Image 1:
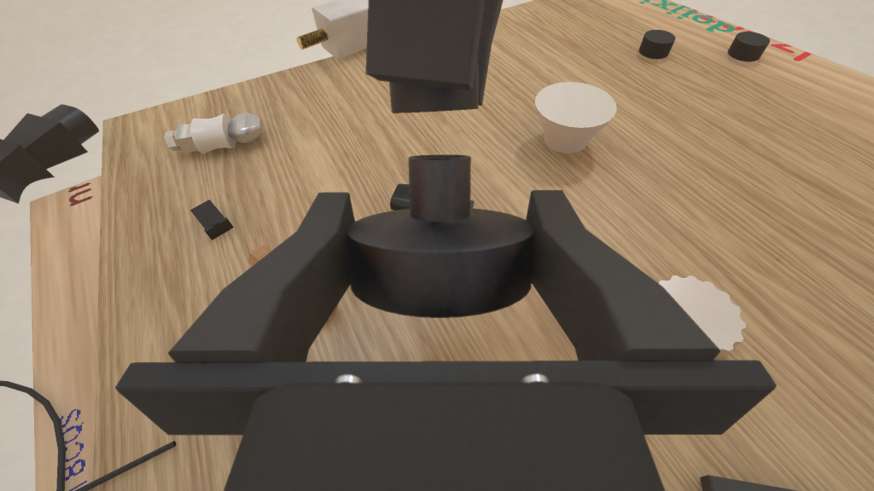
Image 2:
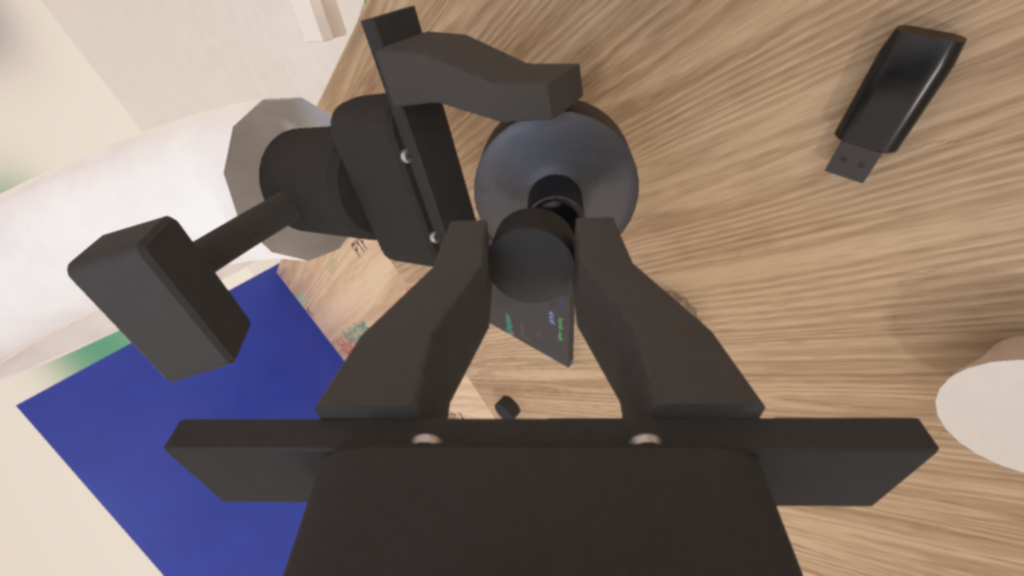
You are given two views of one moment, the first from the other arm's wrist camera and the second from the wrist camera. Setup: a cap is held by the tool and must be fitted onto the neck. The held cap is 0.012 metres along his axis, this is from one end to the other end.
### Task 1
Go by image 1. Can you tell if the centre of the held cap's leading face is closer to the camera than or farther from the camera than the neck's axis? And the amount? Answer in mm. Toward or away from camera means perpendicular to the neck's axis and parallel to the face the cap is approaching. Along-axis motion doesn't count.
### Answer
5.7 mm closer

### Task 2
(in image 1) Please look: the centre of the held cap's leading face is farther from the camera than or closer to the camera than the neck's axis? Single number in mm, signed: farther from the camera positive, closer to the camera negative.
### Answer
-5.7

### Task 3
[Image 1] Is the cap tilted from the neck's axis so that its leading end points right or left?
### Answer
Right

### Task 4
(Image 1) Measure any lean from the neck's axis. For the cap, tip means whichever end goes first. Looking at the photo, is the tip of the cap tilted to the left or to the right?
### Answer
To the right.

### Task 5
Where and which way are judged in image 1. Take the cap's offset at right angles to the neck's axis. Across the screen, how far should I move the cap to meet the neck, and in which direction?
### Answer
1.1 mm to the right

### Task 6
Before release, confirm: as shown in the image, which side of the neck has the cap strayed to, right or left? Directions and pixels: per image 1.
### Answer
Left

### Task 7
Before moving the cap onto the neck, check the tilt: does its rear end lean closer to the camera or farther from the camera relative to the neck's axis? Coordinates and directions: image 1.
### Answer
Closer
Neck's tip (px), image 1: [439, 156]
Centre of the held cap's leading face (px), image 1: [435, 110]
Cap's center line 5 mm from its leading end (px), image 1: [434, 90]
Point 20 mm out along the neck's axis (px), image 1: [438, 79]
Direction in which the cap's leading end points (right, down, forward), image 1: [0.05, 0.94, 0.33]
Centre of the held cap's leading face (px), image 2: [534, 244]
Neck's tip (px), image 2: [555, 224]
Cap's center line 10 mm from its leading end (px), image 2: [530, 263]
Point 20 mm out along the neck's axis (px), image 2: [555, 260]
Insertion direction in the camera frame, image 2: [0.08, -0.58, 0.81]
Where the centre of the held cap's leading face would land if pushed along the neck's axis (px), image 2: [535, 224]
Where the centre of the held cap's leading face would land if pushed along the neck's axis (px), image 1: [435, 157]

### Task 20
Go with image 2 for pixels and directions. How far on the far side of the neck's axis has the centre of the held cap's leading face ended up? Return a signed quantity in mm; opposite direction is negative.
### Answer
0.0

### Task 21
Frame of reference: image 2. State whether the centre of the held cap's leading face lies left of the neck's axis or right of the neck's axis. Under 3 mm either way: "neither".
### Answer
Left

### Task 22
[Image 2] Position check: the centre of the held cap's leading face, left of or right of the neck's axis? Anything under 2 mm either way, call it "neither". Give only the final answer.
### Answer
Left
